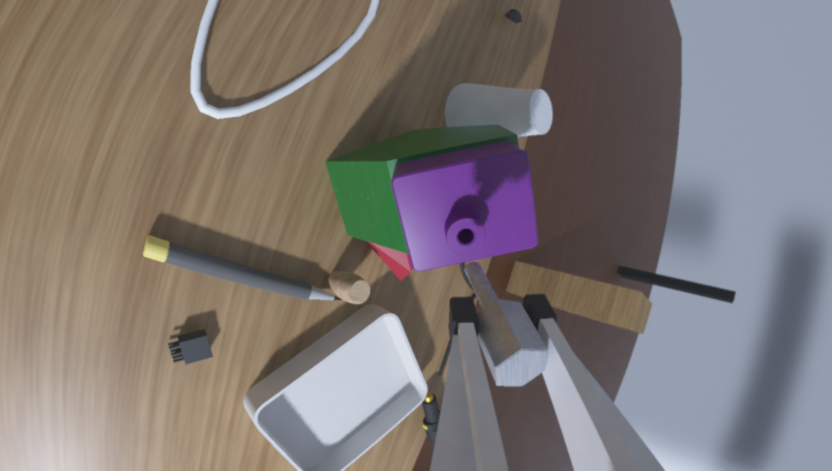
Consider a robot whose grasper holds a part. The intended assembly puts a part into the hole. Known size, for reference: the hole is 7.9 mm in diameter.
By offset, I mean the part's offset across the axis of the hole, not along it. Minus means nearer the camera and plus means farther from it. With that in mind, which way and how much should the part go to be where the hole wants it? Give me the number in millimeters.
-4 mm
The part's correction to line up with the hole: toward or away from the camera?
Toward
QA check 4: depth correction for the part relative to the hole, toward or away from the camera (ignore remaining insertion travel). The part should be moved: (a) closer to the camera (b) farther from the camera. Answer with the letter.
a
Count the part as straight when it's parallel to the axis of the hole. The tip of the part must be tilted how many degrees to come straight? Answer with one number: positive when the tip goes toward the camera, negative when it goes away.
-9°
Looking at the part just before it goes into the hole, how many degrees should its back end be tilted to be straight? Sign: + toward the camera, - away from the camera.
+9°
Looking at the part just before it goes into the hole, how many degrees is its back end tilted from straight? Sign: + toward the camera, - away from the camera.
-9°
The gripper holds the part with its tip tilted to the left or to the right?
The tip is tilted to the left.
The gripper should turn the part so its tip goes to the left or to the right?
So the tip goes to the right.
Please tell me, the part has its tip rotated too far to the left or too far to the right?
Too far to the left.
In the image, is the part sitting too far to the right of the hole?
No
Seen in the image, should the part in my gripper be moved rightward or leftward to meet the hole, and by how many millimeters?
Rightward, 2 mm
